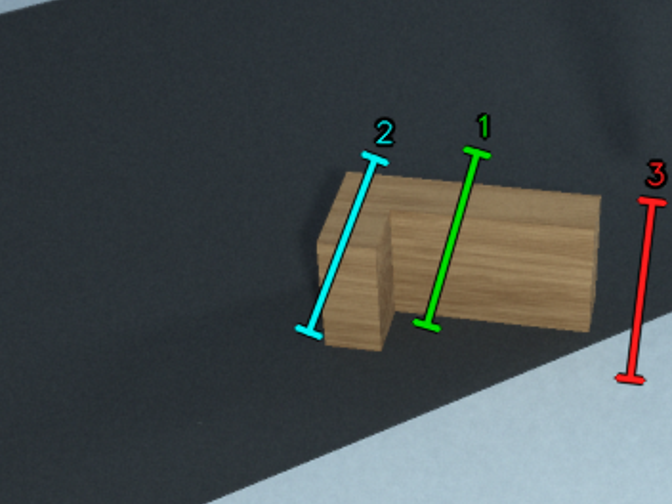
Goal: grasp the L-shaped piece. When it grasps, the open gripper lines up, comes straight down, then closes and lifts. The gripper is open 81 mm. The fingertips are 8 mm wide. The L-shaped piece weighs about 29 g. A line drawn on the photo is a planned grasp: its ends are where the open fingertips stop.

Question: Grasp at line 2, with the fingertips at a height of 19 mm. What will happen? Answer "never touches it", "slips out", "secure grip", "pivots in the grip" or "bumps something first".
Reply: secure grip
